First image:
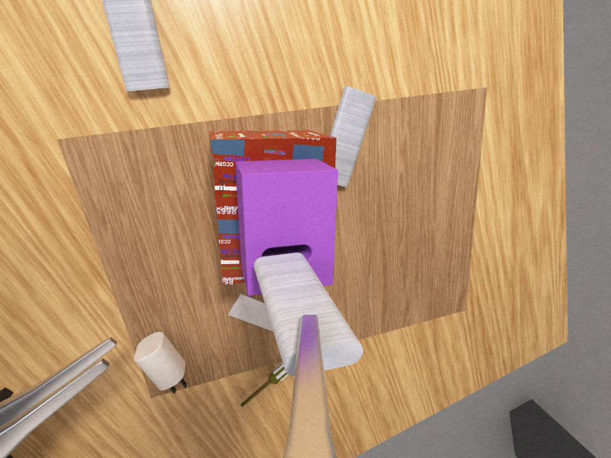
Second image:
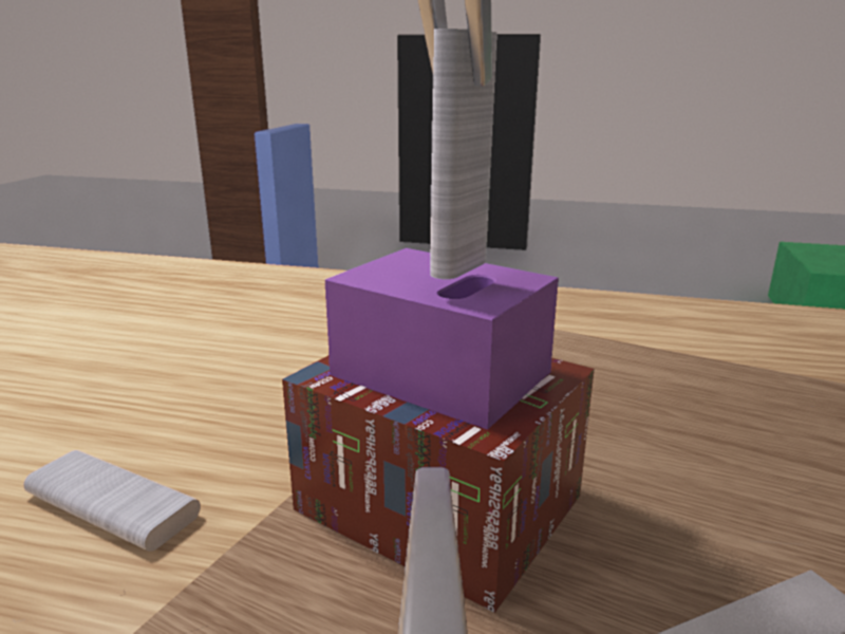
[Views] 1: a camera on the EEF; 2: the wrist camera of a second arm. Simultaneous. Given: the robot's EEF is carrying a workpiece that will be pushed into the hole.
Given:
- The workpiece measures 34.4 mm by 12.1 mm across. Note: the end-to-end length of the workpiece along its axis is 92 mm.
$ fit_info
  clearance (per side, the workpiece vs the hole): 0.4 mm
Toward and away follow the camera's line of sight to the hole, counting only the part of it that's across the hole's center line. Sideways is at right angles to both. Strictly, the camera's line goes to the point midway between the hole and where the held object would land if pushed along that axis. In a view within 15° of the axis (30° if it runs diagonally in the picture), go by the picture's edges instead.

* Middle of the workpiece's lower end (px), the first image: [279, 262]
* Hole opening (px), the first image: [287, 255]
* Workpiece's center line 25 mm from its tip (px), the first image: [288, 281]
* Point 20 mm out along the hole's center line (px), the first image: [294, 268]
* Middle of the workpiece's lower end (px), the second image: [458, 268]
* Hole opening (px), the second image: [467, 286]
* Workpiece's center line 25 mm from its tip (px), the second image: [460, 209]
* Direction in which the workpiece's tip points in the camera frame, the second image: [-0.01, 0.93, 0.37]
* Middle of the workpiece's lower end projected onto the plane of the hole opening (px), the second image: [458, 290]
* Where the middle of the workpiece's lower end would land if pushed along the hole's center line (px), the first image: [276, 256]
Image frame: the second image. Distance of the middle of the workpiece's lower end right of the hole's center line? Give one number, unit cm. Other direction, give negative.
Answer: -0.38
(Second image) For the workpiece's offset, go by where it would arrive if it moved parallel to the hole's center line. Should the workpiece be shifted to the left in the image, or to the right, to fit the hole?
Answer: It should be shifted to the right.
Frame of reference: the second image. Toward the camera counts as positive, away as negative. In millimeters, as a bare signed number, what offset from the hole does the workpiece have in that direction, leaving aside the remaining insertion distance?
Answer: 6.3
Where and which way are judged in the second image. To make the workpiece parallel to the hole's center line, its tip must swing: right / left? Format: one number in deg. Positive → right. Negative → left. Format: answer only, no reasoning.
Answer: 0
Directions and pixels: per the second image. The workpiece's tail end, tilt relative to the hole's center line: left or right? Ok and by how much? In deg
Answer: 0°
